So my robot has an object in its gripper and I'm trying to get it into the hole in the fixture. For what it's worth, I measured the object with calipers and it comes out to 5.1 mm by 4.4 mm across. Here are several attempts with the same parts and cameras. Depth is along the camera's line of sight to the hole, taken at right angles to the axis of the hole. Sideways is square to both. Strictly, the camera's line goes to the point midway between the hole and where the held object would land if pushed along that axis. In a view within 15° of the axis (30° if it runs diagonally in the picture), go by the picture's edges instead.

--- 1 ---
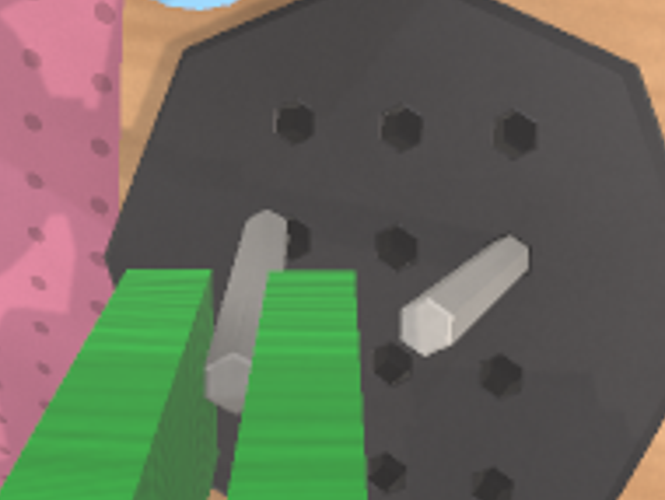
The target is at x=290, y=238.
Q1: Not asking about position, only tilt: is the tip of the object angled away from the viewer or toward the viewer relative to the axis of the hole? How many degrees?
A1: 16° away

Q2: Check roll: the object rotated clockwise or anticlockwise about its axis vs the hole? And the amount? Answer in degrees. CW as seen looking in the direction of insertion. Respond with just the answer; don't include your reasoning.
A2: 0°

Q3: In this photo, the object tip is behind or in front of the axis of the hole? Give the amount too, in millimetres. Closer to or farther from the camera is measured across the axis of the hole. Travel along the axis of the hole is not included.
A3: 3.2 mm in front

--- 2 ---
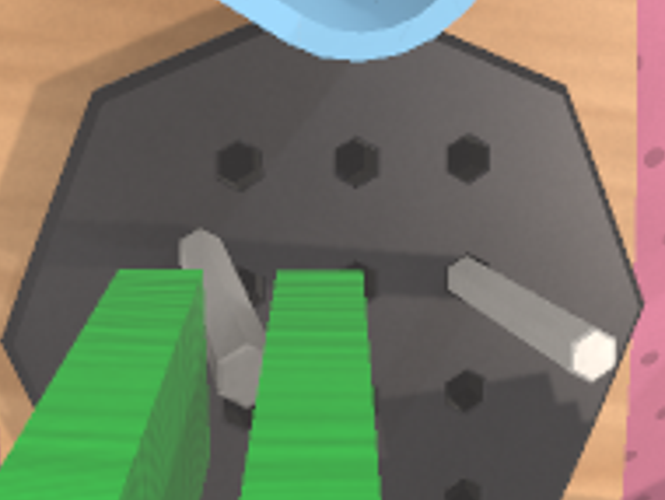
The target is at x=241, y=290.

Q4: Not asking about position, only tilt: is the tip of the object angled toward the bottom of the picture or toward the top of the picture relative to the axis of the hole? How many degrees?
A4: 3° up

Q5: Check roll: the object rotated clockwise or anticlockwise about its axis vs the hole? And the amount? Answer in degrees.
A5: 0°

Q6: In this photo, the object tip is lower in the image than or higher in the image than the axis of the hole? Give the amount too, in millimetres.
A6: 5.0 mm higher

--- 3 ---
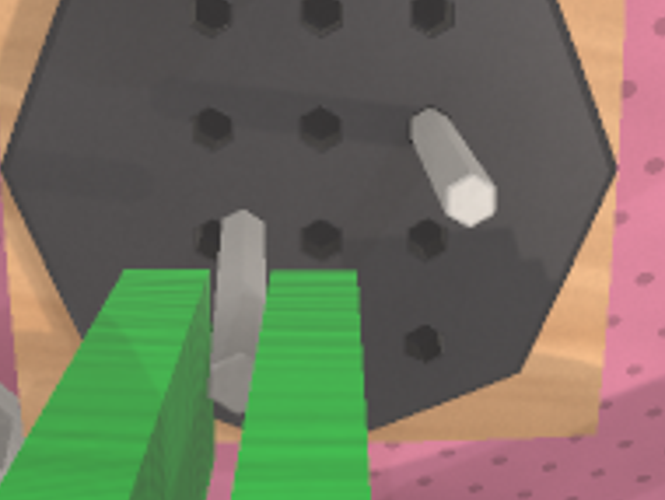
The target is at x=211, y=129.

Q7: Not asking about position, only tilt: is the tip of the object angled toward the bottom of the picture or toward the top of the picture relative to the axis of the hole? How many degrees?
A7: 0°

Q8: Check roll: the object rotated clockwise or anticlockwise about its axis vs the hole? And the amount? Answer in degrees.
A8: 5° clockwise

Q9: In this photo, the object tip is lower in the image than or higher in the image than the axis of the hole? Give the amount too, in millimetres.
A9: 8.4 mm lower

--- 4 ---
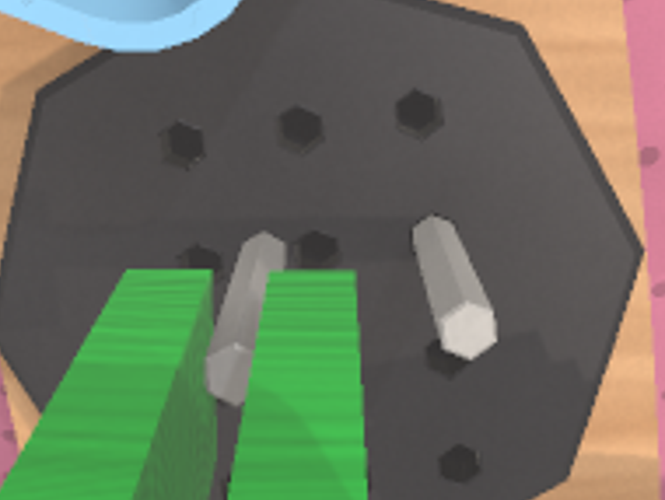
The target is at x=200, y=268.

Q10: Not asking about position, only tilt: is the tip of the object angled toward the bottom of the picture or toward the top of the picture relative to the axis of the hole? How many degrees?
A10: 1° down

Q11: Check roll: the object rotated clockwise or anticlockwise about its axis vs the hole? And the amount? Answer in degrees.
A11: 8° clockwise

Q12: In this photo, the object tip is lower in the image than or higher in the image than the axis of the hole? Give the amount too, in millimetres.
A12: 2.4 mm higher

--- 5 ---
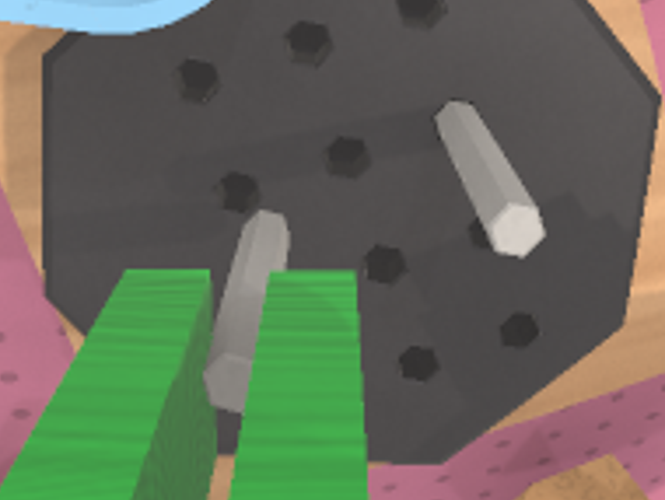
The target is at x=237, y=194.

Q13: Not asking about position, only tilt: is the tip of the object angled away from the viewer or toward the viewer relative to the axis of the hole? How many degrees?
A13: 4° away

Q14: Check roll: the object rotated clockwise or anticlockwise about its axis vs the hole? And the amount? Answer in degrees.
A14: 4° clockwise

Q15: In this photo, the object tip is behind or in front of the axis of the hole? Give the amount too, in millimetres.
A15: 1.2 mm behind

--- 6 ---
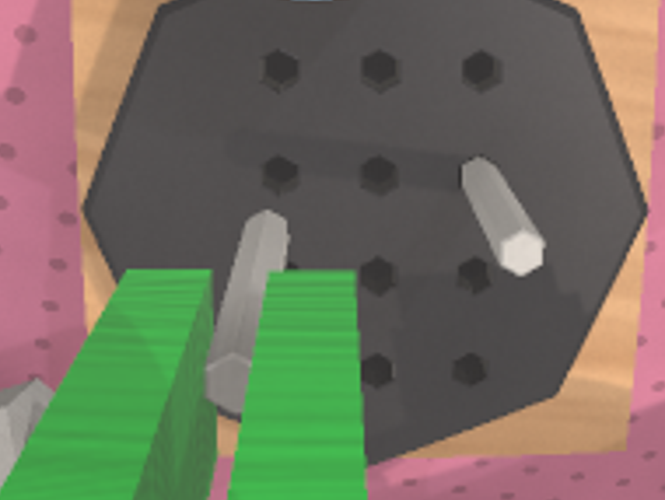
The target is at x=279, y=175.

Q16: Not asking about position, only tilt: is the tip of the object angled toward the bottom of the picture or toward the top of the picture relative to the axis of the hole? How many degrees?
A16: 0°

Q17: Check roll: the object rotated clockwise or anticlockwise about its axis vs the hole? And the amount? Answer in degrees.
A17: 0°

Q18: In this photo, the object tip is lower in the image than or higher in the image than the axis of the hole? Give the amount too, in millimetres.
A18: 0.0 mm

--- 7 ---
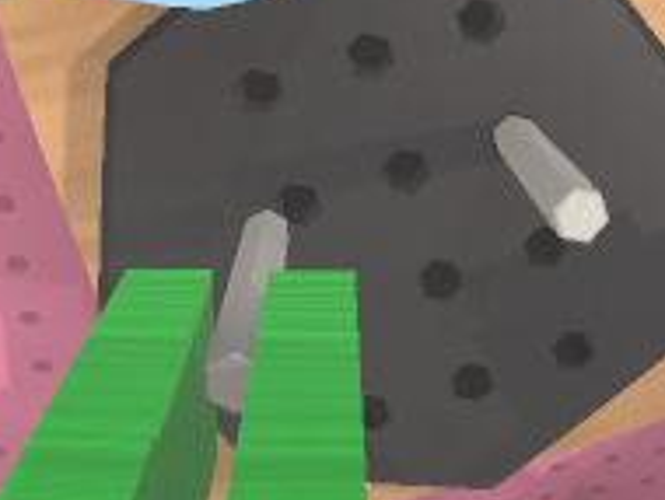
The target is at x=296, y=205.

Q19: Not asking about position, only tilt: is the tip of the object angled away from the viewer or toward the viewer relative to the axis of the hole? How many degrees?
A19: 0°

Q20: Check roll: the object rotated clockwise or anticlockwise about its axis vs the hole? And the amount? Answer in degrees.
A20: 18° clockwise

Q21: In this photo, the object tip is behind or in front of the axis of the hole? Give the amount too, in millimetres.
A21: 1.3 mm behind

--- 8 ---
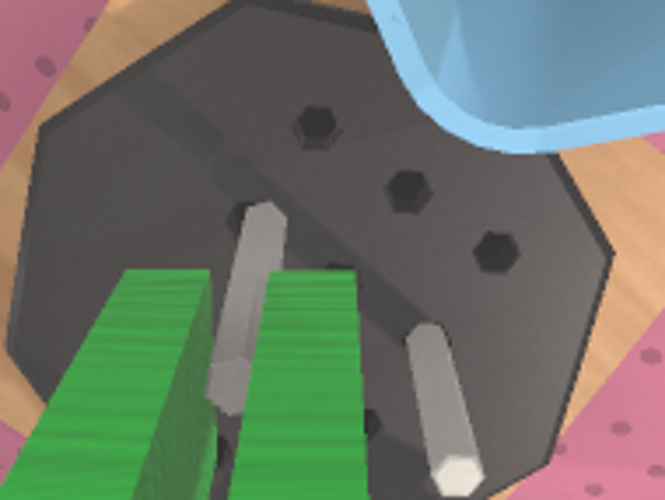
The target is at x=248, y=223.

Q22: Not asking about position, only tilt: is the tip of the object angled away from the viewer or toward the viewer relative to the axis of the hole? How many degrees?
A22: 2° toward

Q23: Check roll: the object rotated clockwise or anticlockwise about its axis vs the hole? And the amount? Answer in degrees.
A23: 21° anticlockwise

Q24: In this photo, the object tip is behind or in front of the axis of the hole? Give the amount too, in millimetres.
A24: 3.6 mm in front
